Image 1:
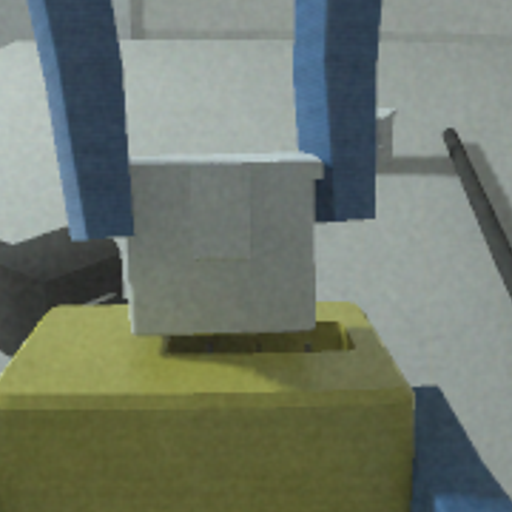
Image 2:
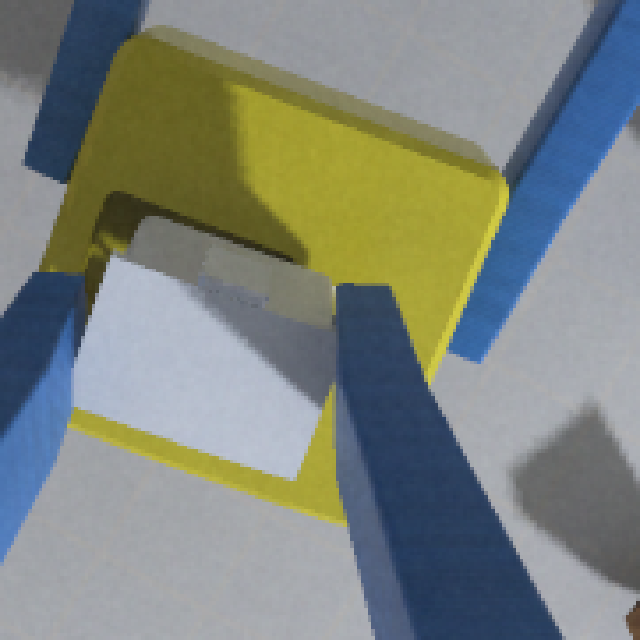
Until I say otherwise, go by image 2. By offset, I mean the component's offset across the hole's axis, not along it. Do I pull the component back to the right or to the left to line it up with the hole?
left
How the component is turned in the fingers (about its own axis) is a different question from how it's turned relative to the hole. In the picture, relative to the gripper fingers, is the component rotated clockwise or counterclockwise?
It's rotated clockwise.
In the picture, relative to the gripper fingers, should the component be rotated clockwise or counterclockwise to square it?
It should be rotated counterclockwise.
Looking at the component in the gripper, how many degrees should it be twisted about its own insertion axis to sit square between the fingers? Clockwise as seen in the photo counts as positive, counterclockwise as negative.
-18°
